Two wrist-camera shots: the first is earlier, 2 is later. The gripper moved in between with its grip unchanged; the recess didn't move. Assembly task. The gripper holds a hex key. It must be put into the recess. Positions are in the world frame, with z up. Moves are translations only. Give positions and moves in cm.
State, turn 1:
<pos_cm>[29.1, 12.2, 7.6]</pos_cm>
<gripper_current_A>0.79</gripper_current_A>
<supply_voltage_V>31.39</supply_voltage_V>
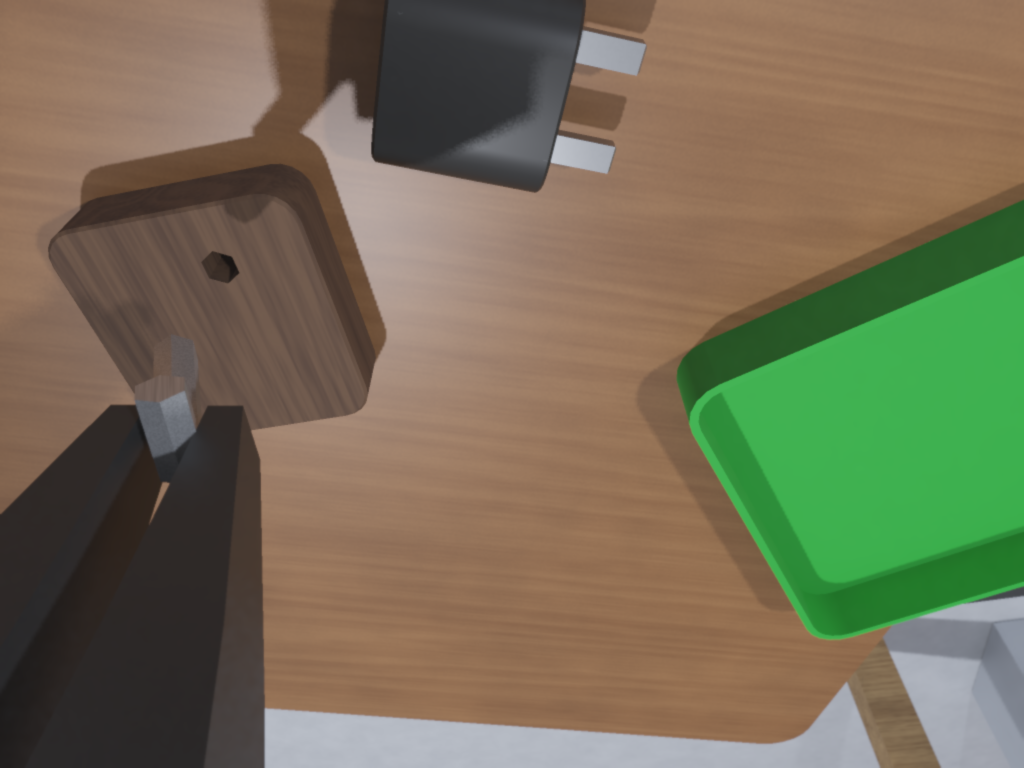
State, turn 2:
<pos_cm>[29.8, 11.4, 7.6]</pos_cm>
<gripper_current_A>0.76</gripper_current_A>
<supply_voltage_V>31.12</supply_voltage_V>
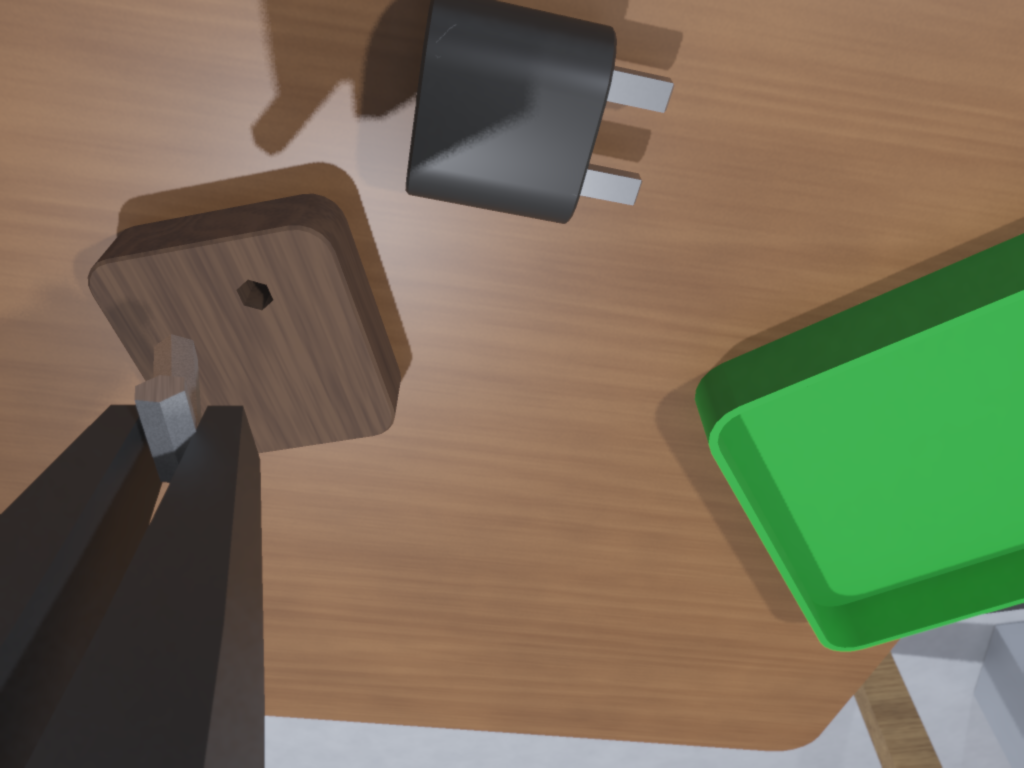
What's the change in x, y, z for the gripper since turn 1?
[0.7, -0.8, 0.0]

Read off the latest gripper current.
0.76 A

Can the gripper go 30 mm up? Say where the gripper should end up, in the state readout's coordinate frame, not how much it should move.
[29.8, 11.4, 10.6]
